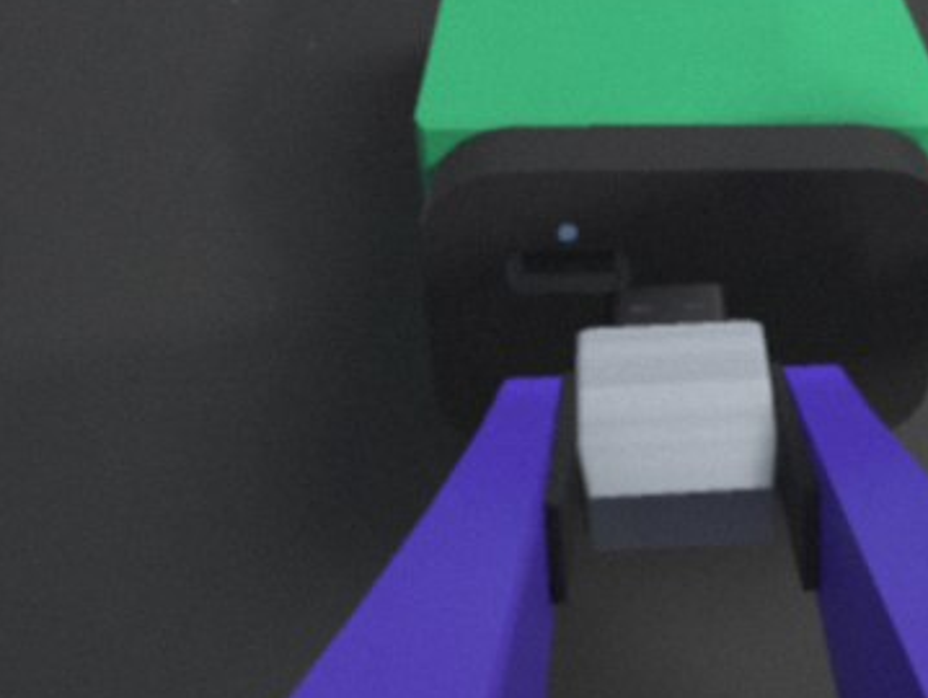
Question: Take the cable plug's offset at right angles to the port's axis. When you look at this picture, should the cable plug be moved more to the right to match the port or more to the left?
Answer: left

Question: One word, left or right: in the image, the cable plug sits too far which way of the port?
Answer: right

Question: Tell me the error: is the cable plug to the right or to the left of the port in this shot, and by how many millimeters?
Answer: To the right, 11 millimeters

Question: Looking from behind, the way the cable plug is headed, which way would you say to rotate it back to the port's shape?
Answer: Clockwise.

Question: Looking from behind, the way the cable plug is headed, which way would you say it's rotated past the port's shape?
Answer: Counterclockwise.
